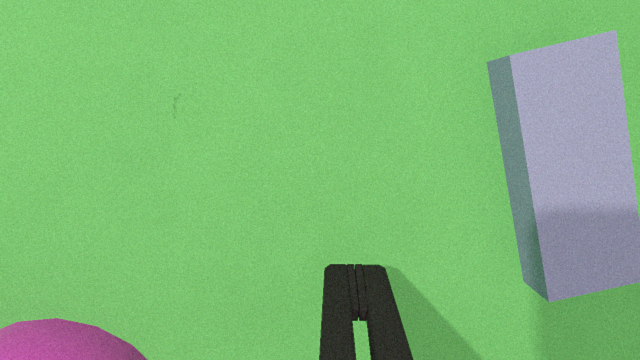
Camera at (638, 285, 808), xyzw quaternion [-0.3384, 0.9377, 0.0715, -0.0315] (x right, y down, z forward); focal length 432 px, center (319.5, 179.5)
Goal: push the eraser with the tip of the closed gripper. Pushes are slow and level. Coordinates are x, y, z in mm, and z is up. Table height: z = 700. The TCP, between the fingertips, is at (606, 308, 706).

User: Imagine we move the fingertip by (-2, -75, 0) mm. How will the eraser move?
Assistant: It slides, and turns clockwise by about 35° (seen from above).
